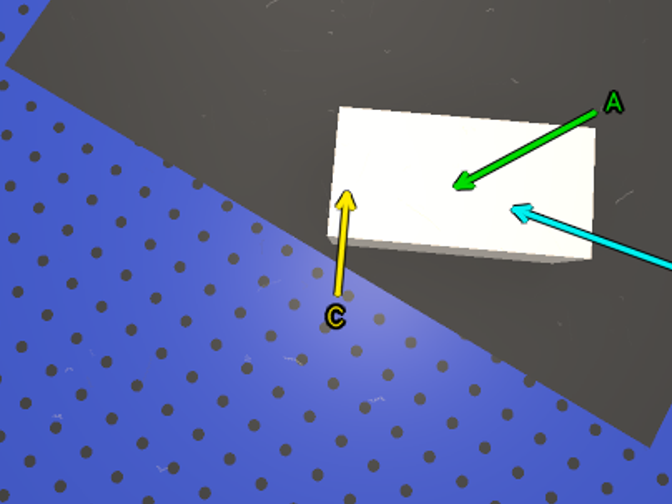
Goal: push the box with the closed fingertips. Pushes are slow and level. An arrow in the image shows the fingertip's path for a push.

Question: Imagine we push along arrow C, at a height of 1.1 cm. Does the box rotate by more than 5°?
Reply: Yes.

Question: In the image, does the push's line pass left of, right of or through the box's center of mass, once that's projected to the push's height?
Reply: Left of it

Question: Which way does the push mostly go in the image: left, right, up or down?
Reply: up

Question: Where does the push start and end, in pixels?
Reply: From (337, 294) to (346, 194)
